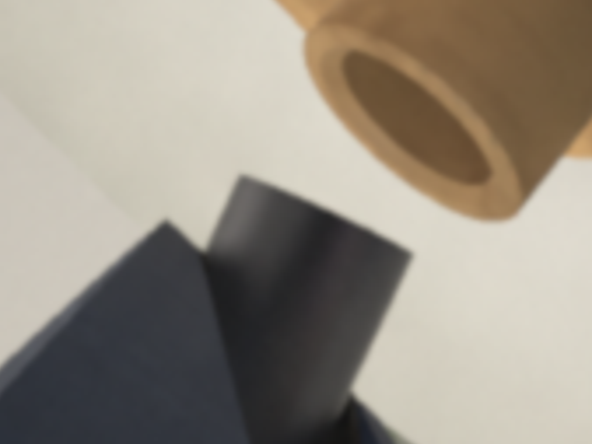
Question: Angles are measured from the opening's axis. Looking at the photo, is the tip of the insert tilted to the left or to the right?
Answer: To the left.
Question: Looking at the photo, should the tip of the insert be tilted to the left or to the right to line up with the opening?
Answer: To the right.
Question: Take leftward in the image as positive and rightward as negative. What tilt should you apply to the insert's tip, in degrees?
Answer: -17°
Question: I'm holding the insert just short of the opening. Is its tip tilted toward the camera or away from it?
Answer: Toward the camera.
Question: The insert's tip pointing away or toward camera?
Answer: toward
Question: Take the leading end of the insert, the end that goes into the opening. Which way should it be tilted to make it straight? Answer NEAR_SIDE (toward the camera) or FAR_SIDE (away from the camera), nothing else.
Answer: FAR_SIDE
